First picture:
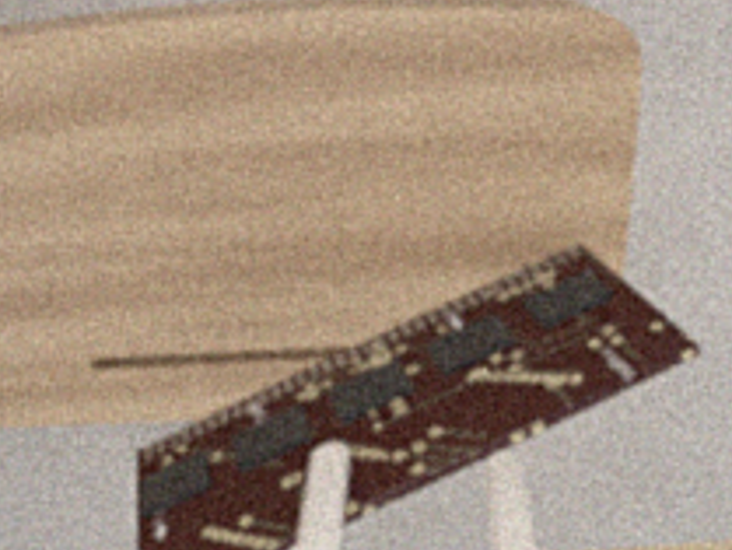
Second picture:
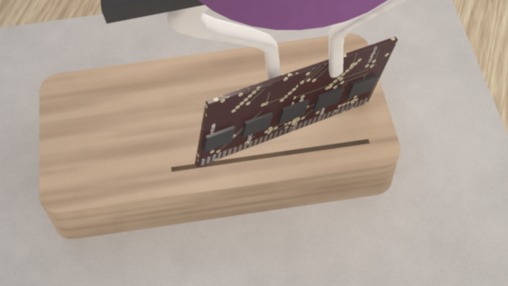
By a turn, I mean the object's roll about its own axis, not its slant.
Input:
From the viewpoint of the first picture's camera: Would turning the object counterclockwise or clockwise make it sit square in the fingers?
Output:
clockwise

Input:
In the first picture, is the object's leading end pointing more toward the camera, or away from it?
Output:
away

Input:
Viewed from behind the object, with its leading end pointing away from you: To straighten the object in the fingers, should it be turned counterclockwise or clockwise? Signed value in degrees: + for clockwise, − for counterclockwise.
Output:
21

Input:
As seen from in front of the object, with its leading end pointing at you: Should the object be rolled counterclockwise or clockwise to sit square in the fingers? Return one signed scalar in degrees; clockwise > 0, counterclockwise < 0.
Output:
-21
